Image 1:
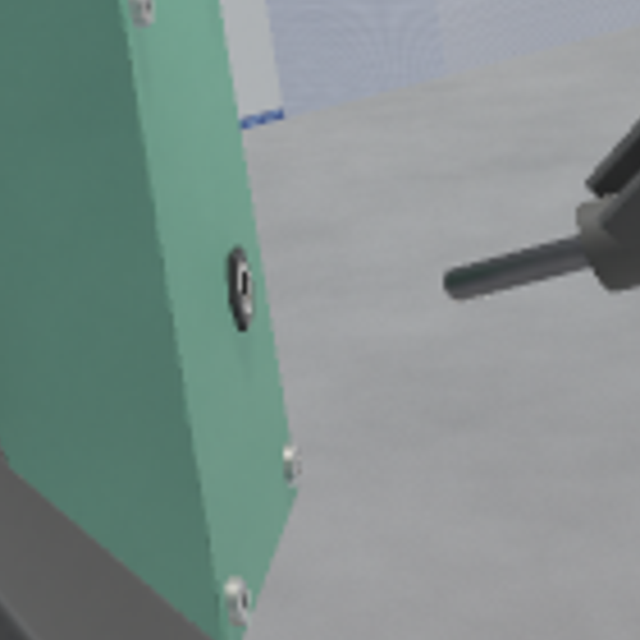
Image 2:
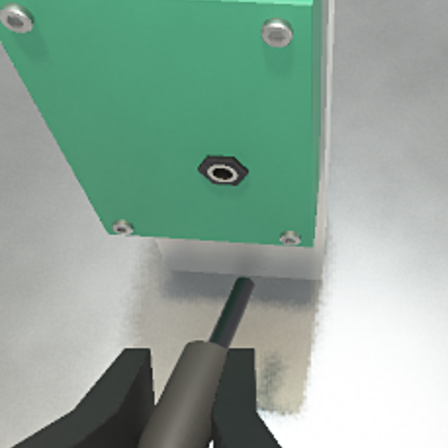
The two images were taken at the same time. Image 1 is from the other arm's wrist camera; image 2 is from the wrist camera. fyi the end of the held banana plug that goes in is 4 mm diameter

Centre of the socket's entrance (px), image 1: (245, 288)
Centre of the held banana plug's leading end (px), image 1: (448, 287)
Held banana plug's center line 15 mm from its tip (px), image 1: (571, 254)
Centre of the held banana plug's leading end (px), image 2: (246, 281)
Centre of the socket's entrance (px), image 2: (222, 173)
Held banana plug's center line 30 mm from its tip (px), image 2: (184, 421)
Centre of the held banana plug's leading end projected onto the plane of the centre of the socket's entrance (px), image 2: (260, 184)
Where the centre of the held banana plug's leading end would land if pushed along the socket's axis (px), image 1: (260, 297)
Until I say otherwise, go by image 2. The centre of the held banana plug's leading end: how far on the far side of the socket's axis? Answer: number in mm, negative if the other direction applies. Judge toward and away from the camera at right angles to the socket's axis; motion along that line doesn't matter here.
1.9
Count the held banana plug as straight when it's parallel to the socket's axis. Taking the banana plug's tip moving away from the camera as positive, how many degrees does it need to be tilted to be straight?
-13°
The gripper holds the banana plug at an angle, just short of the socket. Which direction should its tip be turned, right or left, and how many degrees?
Left, 13 degrees
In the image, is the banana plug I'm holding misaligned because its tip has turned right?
Yes
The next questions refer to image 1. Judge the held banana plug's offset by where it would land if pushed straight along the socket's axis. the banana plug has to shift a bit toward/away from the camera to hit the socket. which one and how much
toward, 8.1 mm
